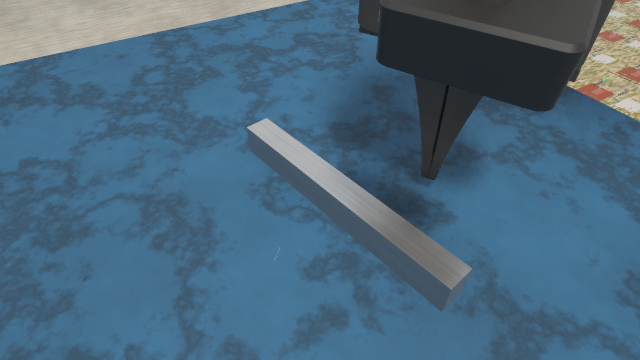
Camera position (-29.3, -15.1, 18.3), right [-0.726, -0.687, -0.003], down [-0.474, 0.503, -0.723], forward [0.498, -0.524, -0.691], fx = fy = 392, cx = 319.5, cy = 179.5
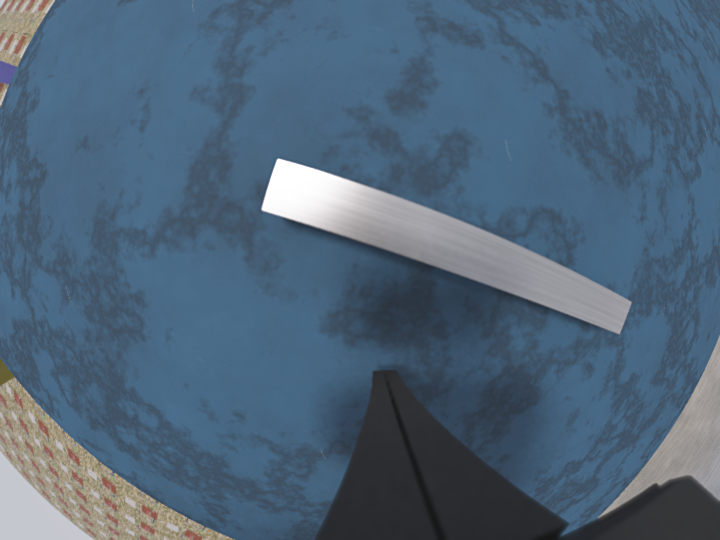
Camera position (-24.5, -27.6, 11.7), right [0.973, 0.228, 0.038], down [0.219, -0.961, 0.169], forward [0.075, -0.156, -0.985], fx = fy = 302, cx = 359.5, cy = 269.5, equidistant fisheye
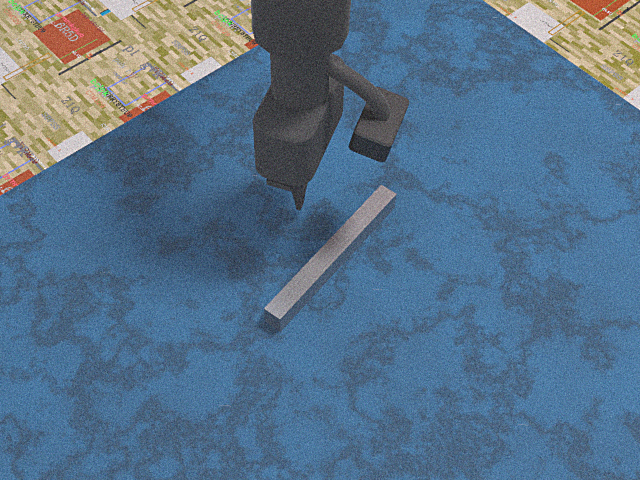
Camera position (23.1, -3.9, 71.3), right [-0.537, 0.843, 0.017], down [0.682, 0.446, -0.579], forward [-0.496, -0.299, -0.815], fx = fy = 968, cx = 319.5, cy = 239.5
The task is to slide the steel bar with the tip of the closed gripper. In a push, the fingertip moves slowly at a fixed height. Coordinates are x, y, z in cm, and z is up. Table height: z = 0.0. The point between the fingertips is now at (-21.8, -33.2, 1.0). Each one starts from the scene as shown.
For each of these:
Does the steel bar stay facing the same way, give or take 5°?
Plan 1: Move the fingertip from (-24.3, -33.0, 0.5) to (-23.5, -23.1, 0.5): No
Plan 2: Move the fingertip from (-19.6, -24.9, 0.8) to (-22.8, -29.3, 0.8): No
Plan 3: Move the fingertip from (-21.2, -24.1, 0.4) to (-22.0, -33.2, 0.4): No
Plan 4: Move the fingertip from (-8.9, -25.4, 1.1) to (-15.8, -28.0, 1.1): No
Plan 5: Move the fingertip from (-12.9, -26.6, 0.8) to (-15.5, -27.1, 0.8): Yes
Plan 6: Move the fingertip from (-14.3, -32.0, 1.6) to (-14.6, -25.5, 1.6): No
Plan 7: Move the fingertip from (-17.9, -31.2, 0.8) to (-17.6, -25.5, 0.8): No
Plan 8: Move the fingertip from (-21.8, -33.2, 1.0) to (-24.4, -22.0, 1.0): No
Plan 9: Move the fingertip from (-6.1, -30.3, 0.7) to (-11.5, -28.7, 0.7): Yes
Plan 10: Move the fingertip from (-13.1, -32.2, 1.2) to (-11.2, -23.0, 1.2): No
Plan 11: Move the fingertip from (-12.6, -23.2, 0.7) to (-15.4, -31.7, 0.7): No
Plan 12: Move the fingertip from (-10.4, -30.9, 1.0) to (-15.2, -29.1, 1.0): Yes
